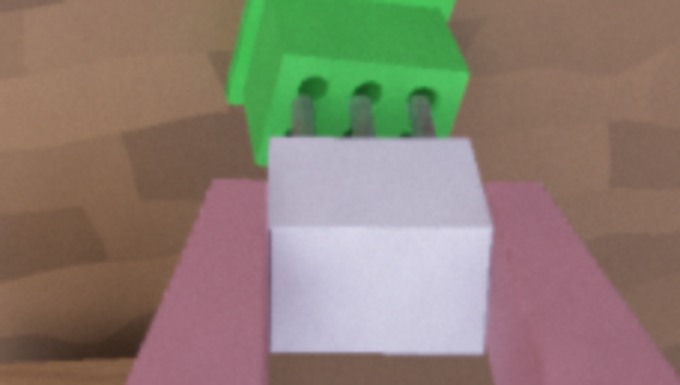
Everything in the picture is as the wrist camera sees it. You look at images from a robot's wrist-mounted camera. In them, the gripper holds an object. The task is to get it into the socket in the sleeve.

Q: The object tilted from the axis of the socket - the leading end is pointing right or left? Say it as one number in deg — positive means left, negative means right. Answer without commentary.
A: -6
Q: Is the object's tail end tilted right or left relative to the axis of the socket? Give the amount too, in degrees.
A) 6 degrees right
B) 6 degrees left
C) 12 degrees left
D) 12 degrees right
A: B
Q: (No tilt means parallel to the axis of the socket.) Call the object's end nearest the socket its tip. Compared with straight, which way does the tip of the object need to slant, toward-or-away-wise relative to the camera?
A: Toward the camera
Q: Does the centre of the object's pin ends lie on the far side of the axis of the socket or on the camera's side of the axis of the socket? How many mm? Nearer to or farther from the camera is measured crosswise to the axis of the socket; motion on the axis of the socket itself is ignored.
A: camera's side, 0.8 mm
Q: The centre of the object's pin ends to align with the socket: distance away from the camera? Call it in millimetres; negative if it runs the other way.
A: +0.8
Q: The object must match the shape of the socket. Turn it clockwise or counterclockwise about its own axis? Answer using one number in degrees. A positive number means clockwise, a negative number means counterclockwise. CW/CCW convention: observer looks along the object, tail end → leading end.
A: +12
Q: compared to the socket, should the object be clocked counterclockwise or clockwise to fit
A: clockwise
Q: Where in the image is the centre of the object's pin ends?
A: x=359, y=130
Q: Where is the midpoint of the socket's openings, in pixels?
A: x=362, y=119
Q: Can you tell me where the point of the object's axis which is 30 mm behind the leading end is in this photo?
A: x=375, y=265
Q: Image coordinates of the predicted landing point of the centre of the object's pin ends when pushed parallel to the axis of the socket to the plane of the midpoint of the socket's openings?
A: x=355, y=116
